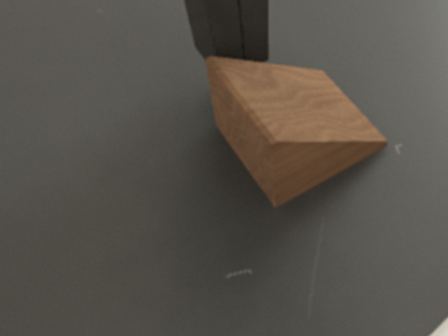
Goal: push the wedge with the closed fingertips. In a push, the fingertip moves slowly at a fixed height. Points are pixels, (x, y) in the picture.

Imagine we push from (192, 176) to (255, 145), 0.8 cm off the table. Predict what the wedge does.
It slides along with almost no turn.
